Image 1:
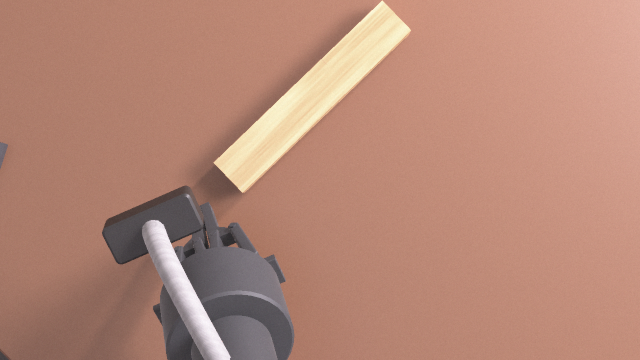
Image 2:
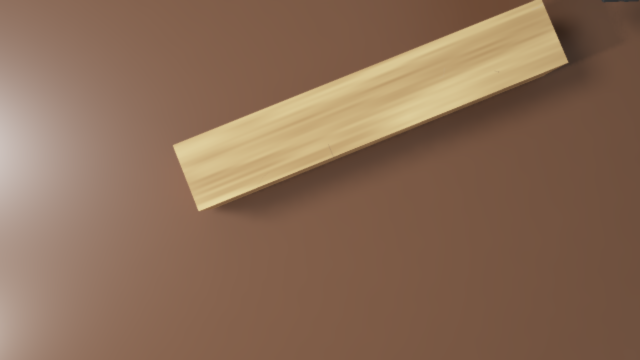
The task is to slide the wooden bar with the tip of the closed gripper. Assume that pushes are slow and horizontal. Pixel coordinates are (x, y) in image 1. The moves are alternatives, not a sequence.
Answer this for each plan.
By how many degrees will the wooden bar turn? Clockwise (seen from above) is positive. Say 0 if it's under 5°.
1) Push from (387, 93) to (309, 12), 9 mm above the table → -39
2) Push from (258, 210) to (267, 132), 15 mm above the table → 15
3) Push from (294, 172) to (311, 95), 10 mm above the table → 14
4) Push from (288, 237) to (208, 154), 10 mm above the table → 20
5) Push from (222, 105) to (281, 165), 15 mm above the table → -27
